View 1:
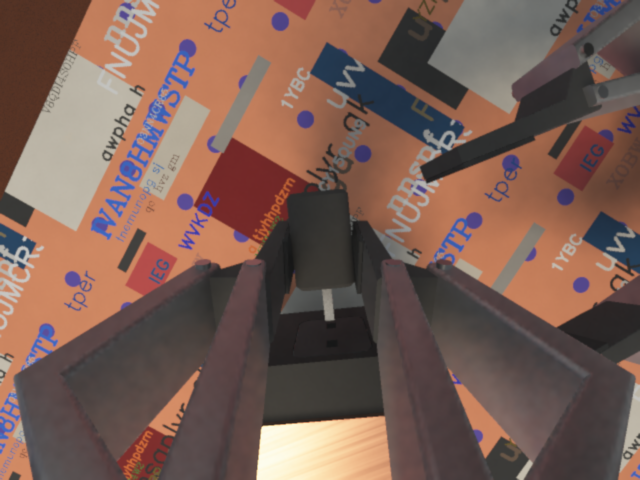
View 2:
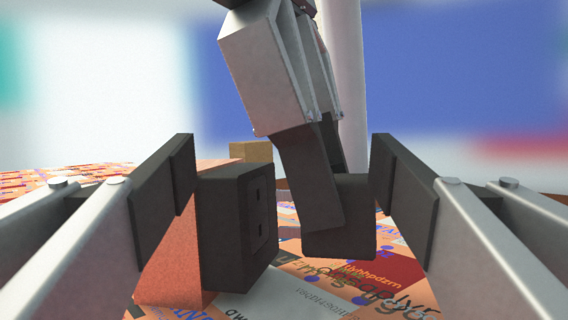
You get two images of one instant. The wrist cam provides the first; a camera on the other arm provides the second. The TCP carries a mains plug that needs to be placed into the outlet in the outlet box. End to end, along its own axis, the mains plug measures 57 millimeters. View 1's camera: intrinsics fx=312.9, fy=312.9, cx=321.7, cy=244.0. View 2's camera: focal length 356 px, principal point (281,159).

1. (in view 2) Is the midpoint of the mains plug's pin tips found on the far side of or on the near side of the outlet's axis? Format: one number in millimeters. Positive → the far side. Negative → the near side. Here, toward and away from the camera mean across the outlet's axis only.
0
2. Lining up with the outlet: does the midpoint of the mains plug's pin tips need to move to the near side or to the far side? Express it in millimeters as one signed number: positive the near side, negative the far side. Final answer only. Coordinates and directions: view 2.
0
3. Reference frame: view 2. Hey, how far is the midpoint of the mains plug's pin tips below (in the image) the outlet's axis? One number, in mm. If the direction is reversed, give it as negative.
0
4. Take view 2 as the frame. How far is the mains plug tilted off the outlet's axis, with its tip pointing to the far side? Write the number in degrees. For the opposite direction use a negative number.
0
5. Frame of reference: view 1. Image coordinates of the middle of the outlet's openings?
(331,334)
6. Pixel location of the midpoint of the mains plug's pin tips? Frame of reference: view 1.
(329,311)
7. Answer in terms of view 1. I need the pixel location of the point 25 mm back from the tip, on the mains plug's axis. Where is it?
(324,260)
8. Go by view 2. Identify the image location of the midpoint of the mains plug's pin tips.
(277,213)
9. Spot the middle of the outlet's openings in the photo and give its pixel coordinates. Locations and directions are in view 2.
(259,212)
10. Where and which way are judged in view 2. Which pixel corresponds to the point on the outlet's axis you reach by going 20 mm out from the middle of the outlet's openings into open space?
(291,213)
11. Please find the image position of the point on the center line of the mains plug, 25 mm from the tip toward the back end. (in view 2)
(318,214)
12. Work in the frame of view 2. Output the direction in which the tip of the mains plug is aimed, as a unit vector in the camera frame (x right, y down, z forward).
[-0.96, 0.02, 0.28]
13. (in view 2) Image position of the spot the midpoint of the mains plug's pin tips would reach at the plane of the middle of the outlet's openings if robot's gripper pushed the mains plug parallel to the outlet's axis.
(259,213)
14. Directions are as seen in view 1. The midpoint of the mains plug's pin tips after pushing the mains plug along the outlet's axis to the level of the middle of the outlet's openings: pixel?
(331,333)
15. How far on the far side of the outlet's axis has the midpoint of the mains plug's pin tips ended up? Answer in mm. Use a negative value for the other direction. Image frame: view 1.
0
